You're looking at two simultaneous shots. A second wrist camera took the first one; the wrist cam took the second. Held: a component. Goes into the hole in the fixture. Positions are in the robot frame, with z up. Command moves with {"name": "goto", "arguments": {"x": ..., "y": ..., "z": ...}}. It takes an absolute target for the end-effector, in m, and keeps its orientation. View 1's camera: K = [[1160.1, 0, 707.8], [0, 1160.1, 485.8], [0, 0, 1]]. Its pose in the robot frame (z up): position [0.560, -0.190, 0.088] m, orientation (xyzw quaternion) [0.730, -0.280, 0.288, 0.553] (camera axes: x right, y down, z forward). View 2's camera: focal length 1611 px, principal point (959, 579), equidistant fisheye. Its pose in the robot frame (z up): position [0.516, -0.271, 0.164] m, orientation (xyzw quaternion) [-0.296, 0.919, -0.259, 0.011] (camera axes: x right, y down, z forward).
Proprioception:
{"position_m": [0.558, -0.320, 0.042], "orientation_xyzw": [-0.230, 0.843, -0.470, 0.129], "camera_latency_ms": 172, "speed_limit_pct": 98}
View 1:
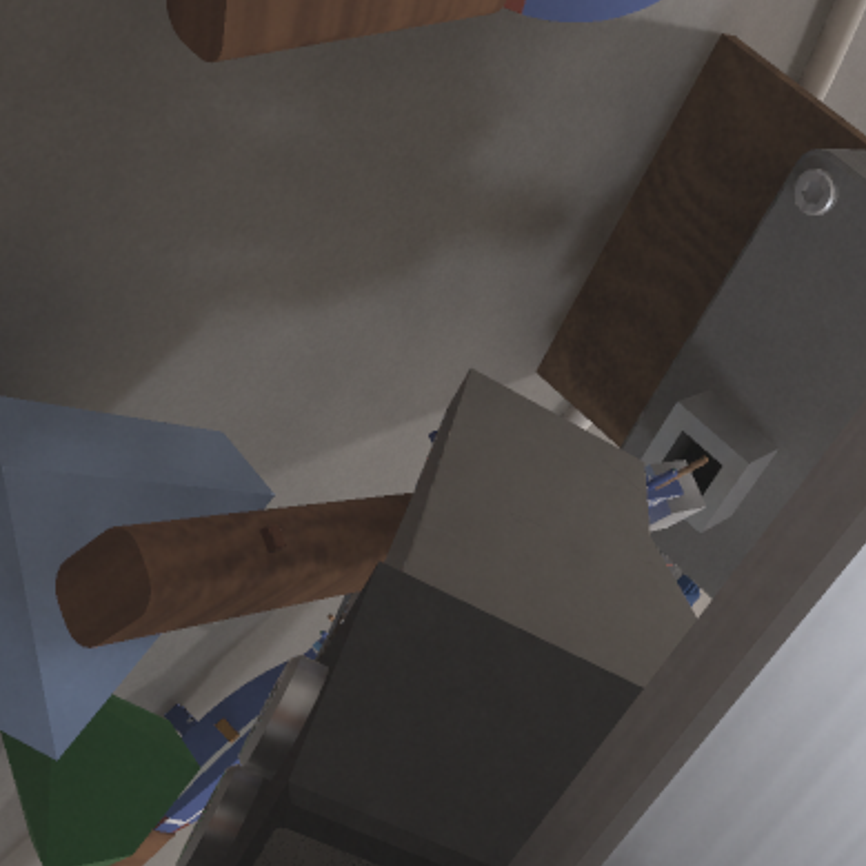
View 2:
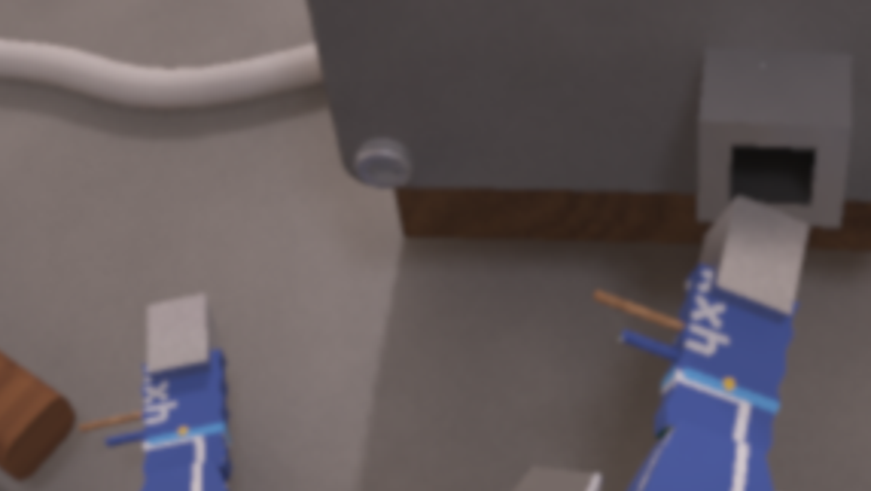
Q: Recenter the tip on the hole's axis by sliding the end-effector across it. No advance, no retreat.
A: {"name": "goto", "arguments": {"x": 0.557, "y": -0.321, "z": 0.038}}
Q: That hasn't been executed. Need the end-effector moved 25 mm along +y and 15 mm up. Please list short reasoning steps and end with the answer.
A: Now at [0.558, -0.320, 0.042]
Move by [0.000, 0.025, 0.015]
x: 0.558 + 0.000 = 0.558
y: -0.320 + 0.025 = -0.295
z: 0.042 + 0.015 = 0.057
Answer: {"name": "goto", "arguments": {"x": 0.558, "y": -0.295, "z": 0.057}}
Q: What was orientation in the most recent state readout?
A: [-0.230, 0.843, -0.470, 0.129]
